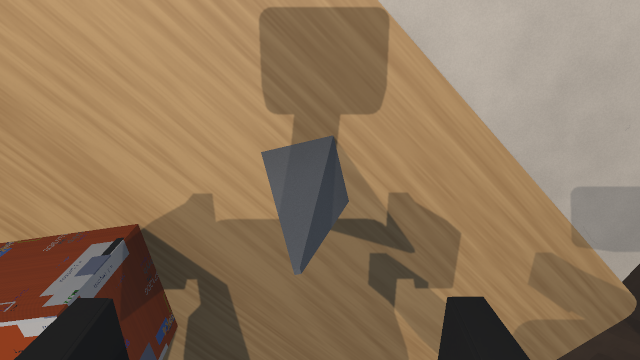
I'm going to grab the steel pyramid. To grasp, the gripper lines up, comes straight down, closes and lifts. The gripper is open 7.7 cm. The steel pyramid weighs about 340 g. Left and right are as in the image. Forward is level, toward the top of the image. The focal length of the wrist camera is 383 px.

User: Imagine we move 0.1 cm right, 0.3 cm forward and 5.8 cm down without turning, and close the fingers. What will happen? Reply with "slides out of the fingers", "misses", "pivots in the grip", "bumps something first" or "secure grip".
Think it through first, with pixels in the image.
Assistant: Open fingertips: [196, 209] and [401, 208]
Their height above the table: 6.0 cm
Way in: clear.
The fingers overlap it by 2.1 cm from their tips.
Width at the pads: 1.2 cm
Once gripped, the pads press on it about 15° from head-on.
Weight: about 340 g
Center of mass: [304, 194], 0.4 cm horizontally from the middle of where it's gripped
The pads can hold that.
Answer: secure grip

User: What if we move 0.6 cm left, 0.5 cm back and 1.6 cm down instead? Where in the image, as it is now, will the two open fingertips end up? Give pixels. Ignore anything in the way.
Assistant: [132, 302] and [402, 301]

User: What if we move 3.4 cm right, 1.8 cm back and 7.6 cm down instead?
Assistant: [289, 232] and [464, 231]
